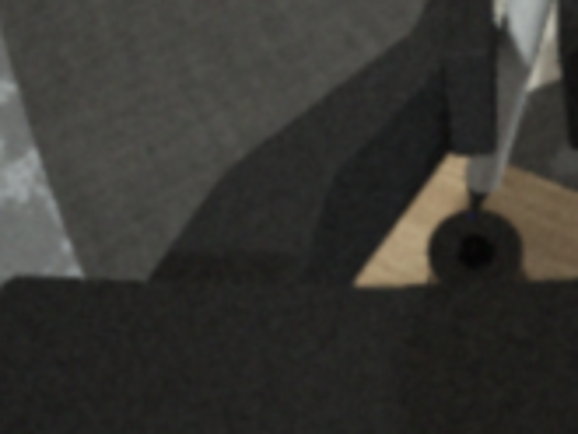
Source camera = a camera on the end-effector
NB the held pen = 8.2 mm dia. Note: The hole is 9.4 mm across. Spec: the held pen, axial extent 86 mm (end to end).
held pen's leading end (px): [470, 219]
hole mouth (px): [475, 250]
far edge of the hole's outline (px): [474, 233]
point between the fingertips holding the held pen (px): [525, 6]
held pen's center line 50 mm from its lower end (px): [510, 70]
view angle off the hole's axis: 25.5°
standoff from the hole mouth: 13 mm
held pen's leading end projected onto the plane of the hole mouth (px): [472, 243]
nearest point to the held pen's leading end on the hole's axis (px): [473, 227]
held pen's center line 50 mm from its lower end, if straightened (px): [463, 93]
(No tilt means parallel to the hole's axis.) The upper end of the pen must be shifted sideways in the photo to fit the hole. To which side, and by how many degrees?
Left, 10.6°
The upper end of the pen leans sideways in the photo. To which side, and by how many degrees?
Right, 10.6°
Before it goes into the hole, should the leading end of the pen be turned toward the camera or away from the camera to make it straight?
away
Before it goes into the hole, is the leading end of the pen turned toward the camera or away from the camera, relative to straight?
toward
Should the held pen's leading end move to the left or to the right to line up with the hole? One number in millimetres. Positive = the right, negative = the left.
1
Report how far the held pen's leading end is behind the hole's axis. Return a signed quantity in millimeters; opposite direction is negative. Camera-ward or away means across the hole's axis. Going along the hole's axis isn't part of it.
2
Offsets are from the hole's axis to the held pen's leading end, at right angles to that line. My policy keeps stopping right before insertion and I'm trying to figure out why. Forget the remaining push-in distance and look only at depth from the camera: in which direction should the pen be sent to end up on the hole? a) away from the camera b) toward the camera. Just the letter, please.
b
